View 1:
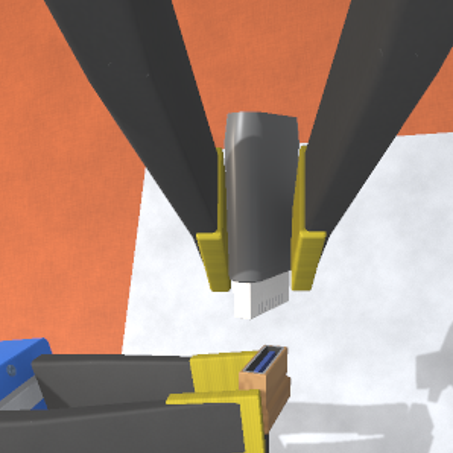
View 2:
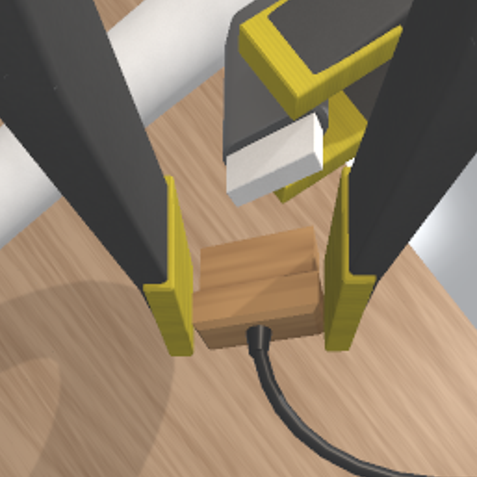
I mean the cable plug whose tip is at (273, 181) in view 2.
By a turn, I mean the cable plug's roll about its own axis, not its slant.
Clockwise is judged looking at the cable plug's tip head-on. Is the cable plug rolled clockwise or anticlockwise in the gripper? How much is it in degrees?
Anticlockwise, 31°
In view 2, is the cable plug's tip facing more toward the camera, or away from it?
Toward
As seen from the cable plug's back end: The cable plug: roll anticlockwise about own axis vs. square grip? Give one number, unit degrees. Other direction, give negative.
-31
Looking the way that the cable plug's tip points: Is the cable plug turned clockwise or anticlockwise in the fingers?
Clockwise
